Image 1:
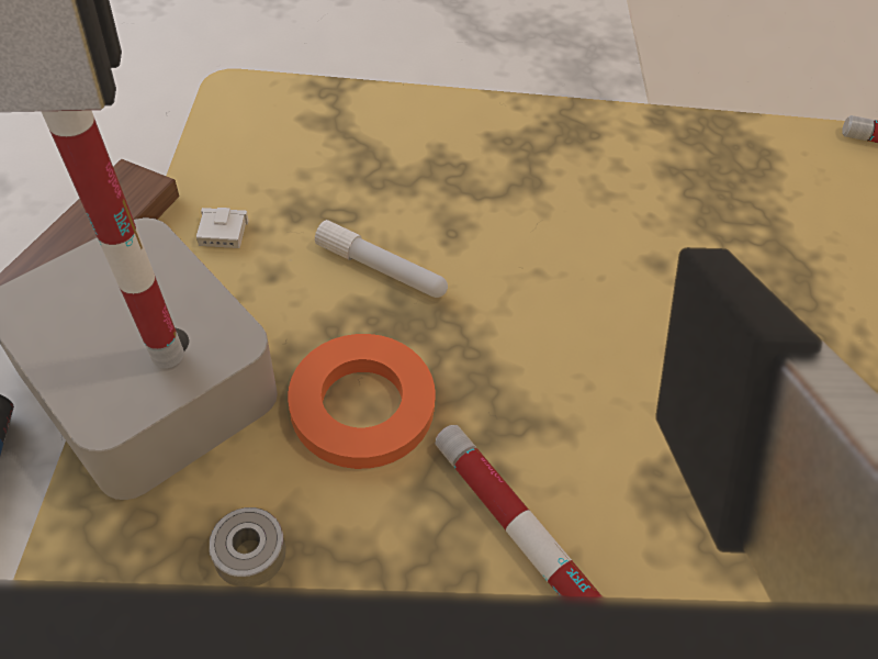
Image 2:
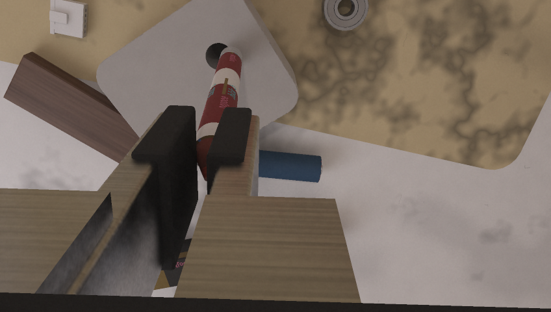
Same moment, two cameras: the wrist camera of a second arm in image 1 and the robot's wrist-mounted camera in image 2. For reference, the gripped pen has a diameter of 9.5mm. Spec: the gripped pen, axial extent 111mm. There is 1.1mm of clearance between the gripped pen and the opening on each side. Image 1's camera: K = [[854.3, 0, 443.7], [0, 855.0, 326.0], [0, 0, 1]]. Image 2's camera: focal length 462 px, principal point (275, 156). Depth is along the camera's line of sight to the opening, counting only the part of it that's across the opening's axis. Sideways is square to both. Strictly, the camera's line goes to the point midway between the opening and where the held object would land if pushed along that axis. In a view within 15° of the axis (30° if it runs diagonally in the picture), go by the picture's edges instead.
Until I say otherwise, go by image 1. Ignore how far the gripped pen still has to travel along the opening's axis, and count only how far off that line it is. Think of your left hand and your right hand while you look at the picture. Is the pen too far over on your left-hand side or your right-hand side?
It's too far over on the left-hand side.
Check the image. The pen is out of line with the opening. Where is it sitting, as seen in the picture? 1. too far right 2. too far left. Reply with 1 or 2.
2
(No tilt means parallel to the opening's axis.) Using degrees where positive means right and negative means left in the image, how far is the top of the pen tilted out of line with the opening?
-2°
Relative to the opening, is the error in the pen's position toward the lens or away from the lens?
Toward the lens
